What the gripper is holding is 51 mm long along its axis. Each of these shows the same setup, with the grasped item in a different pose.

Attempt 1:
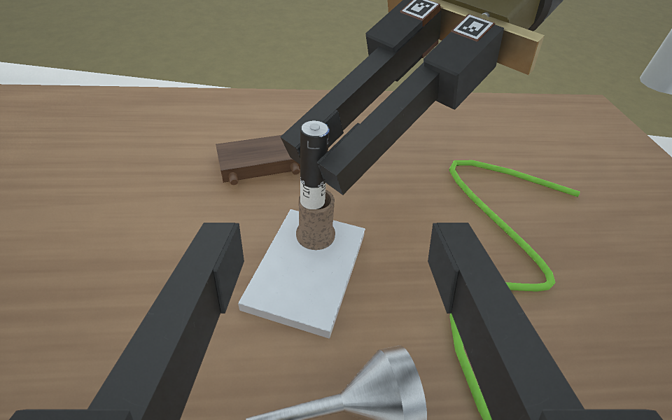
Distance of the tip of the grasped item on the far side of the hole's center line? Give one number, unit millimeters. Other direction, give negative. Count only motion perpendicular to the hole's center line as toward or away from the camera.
-2

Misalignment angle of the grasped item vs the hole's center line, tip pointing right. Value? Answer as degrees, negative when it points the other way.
-1

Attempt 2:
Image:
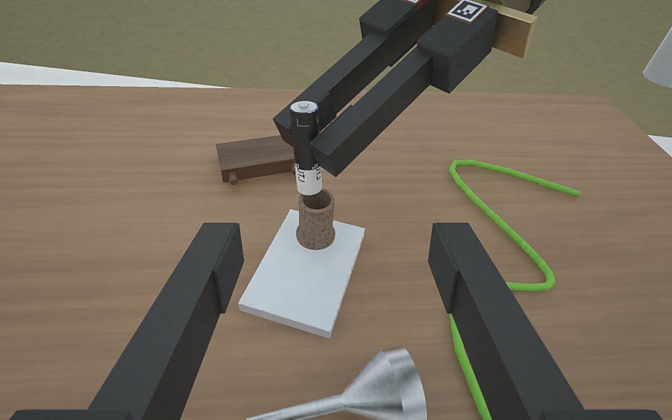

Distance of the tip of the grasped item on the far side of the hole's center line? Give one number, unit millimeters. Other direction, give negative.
2

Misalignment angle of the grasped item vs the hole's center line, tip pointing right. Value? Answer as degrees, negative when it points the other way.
4

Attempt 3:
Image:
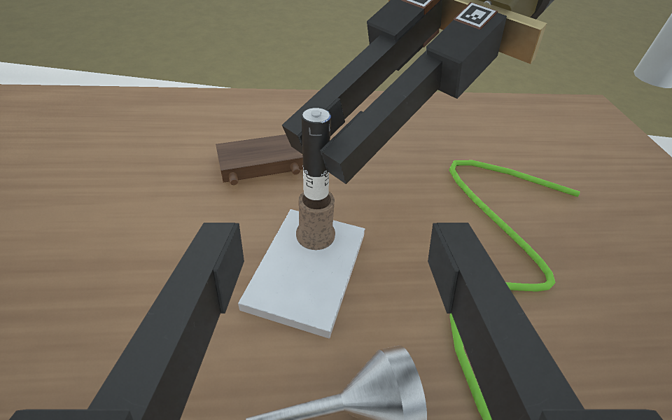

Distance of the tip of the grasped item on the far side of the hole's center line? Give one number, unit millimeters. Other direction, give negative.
0

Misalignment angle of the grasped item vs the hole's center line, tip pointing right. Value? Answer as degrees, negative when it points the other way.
1

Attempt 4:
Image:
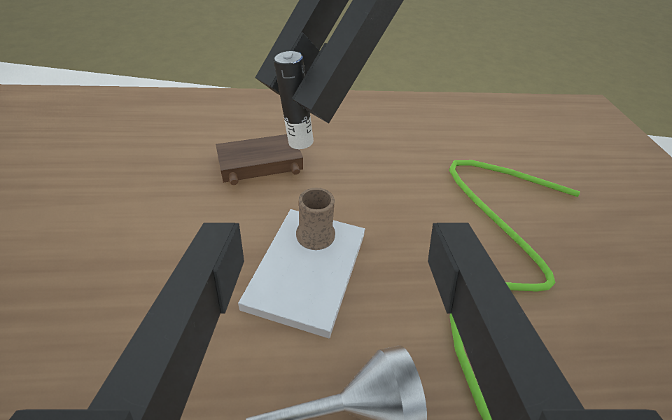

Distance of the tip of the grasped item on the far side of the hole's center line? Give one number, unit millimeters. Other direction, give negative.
21

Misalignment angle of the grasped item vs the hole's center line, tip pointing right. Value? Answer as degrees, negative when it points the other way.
7

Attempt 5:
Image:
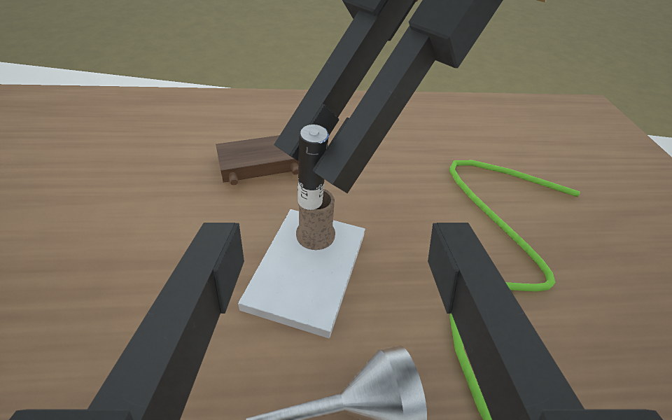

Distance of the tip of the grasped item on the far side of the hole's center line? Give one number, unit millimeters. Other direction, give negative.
-2

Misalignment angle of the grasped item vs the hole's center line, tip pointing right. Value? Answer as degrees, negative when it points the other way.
-2

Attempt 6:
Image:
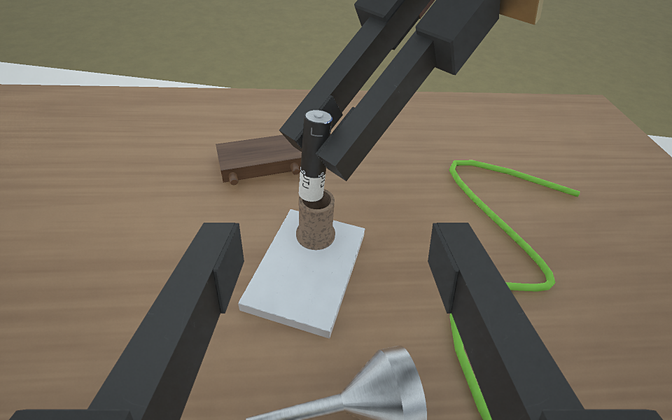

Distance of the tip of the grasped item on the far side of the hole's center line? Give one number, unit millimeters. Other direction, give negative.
2

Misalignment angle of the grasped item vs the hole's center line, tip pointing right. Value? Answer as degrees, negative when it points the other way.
-4

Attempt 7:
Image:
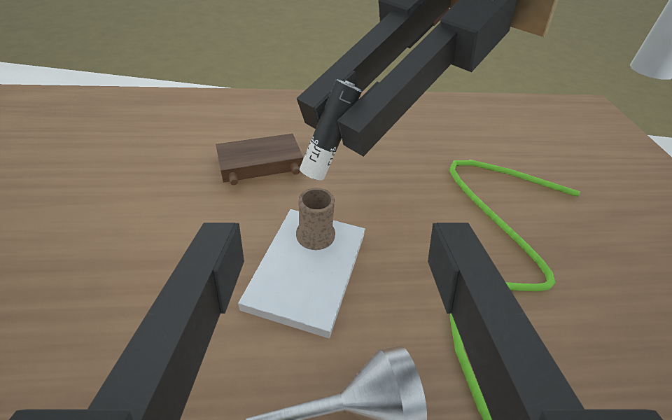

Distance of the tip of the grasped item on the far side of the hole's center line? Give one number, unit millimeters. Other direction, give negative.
-3

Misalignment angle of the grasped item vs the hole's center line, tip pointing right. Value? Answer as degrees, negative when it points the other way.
-21
